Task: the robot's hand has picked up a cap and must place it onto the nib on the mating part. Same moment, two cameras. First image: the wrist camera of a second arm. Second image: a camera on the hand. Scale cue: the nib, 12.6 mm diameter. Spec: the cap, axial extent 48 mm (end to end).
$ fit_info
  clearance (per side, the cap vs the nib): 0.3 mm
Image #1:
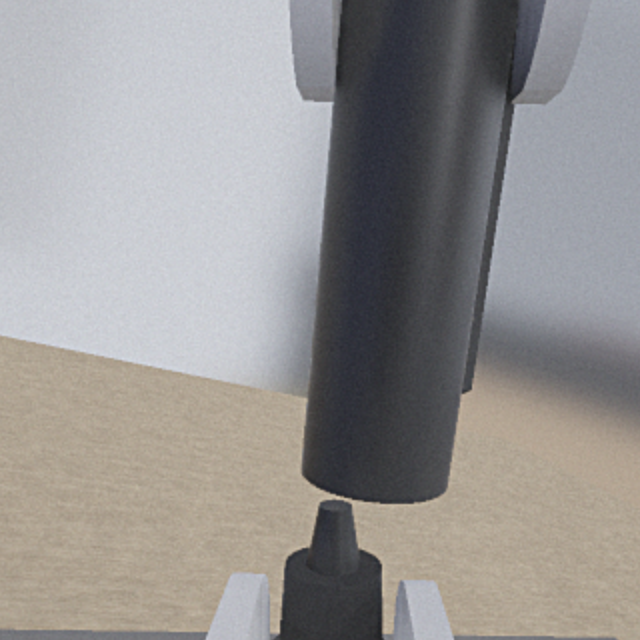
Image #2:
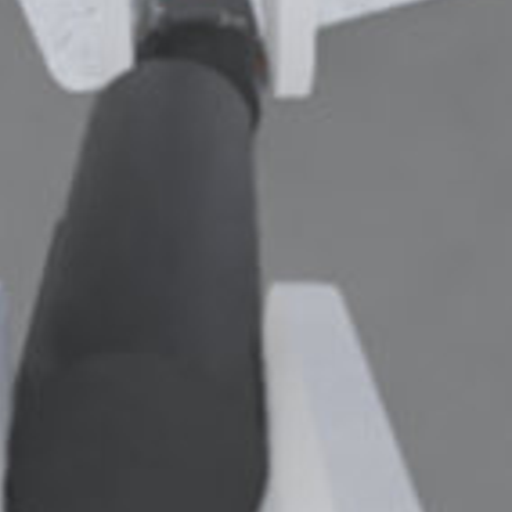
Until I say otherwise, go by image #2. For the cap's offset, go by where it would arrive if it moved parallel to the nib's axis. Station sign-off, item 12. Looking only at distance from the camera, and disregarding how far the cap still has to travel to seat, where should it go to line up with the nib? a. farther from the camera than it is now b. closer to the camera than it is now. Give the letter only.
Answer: a
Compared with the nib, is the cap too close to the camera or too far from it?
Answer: Too close
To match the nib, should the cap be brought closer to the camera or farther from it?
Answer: Farther
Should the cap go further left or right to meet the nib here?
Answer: right
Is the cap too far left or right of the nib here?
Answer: left
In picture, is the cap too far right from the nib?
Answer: No
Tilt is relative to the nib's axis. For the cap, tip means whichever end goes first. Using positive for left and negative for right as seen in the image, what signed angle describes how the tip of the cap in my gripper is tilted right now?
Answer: -4°
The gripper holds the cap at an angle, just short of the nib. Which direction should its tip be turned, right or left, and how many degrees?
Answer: Left, 4 degrees
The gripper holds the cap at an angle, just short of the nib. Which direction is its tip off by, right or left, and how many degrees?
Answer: Right, 4 degrees
